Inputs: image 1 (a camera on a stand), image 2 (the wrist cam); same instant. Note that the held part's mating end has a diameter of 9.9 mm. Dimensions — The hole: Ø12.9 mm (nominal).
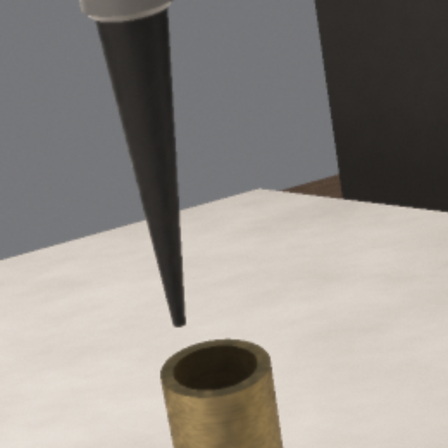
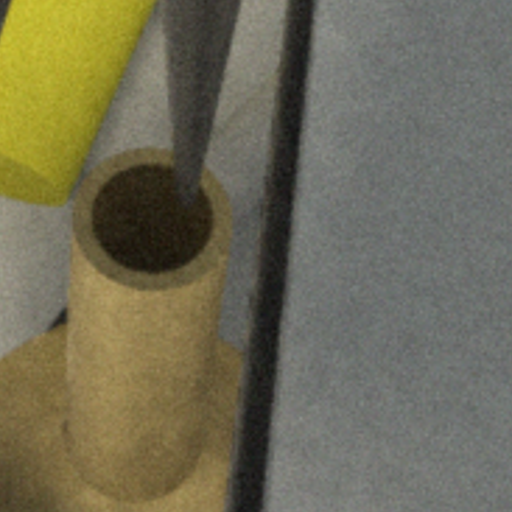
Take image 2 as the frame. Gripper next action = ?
Move the held part 3.2 mm left and 2.6 mm to the far side. Then push it straight in.
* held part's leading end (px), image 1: (179, 324)
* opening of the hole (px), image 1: (215, 367)
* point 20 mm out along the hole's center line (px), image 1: (195, 250)
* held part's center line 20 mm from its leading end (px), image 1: (160, 202)
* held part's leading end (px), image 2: (185, 198)
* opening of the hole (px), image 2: (152, 217)
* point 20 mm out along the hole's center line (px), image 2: (161, 108)
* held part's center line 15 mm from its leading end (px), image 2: (192, 112)
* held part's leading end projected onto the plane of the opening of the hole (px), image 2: (181, 243)
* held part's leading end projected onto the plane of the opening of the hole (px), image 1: (188, 373)
